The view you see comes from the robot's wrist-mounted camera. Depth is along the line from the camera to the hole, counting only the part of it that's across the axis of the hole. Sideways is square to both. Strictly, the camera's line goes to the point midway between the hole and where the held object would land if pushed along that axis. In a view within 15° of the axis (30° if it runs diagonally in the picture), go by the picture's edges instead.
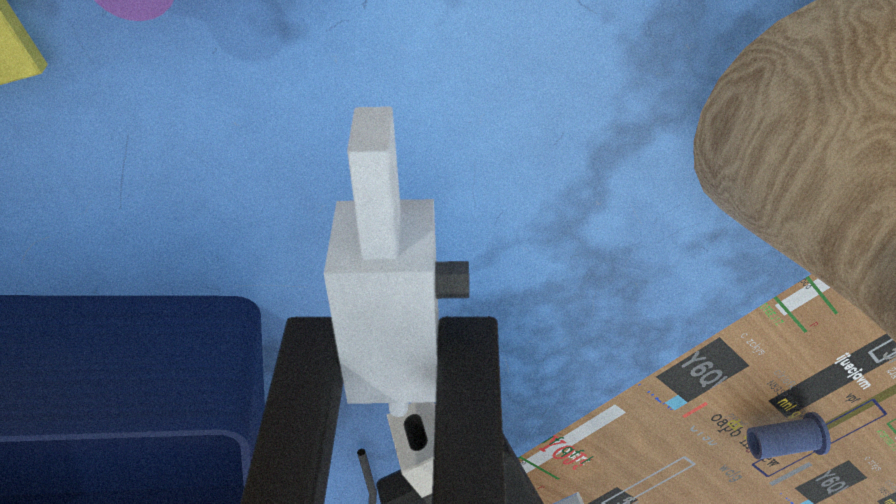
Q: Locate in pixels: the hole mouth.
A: (415, 432)

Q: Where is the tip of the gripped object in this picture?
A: (399, 399)

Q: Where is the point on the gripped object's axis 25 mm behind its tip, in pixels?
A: (391, 324)

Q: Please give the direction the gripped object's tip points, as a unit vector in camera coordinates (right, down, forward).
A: [0.02, 0.75, 0.66]

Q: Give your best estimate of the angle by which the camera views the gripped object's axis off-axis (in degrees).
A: 37

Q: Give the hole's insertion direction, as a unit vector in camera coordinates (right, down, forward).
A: [0.33, 0.65, 0.68]

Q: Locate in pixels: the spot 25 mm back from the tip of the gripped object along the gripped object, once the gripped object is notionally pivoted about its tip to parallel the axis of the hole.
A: (353, 336)

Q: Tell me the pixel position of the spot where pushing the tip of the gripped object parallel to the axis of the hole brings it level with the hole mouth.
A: (421, 430)

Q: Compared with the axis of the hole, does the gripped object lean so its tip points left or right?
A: Left

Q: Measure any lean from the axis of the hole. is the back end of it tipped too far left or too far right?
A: right

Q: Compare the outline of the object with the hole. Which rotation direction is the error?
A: Clockwise

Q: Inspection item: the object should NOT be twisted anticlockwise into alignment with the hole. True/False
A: False

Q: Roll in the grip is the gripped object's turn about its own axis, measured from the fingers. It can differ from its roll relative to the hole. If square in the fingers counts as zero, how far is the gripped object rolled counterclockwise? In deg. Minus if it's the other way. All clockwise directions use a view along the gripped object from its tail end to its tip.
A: 1

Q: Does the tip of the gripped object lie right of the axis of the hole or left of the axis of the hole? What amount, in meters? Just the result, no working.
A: 0.0015 m right

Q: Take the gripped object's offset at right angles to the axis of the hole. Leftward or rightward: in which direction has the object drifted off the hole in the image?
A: Rightward

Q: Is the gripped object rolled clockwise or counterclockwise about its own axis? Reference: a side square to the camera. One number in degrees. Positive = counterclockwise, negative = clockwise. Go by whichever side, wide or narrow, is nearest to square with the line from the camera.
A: -7
